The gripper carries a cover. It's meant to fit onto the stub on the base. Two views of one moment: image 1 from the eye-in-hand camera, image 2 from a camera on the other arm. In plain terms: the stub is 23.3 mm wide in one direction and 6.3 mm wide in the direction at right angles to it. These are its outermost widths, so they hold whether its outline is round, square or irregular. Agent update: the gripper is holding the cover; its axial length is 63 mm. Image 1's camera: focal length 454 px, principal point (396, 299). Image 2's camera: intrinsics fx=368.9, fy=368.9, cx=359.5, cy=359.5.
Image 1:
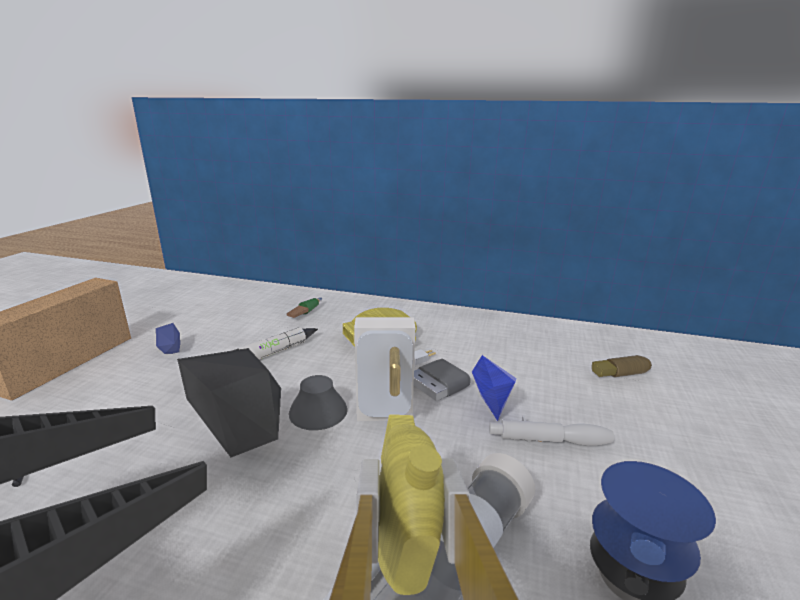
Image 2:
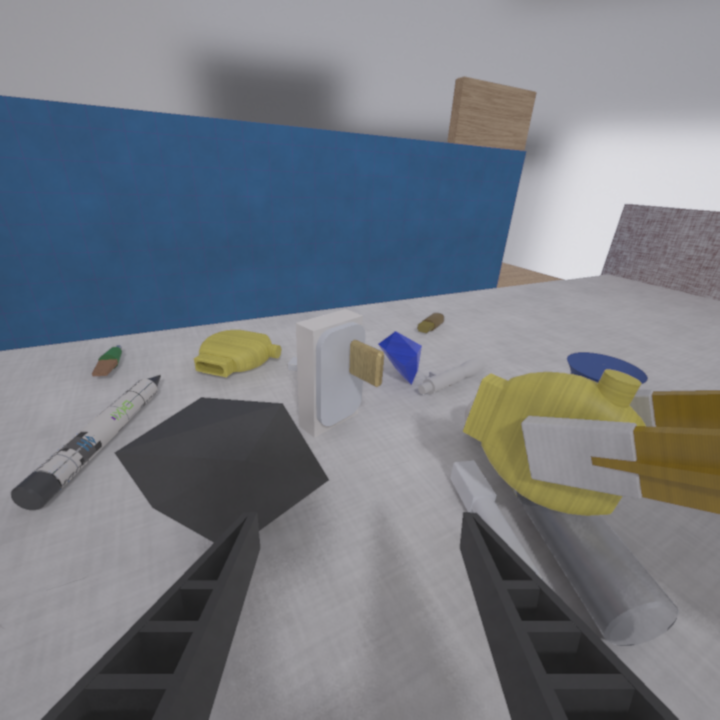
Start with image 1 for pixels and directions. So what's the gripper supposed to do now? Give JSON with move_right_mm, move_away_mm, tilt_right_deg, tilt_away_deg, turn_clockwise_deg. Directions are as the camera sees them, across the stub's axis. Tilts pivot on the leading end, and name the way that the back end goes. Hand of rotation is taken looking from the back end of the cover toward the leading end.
{"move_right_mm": 0.1, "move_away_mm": 7.3, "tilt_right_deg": -5, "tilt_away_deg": -5, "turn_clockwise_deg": -8}
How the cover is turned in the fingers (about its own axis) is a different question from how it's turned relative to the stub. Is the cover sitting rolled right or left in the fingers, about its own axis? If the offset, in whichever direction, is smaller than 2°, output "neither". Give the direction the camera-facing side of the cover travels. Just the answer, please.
right
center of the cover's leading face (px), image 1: (396, 437)
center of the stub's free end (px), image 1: (395, 382)
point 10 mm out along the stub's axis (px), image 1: (395, 391)
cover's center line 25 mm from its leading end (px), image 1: (402, 479)
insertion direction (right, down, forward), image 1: [-0.02, -0.39, 0.92]
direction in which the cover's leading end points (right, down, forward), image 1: [-0.11, -0.47, 0.88]
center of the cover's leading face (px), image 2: (476, 402)
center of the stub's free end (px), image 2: (381, 370)
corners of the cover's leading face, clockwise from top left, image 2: (481, 378), (490, 372), (471, 423), (461, 432)
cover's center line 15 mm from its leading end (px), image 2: (507, 417)
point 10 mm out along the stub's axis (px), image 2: (395, 377)
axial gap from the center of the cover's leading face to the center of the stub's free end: 58.3 mm
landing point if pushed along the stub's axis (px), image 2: (382, 359)
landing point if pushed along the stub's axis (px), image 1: (394, 371)
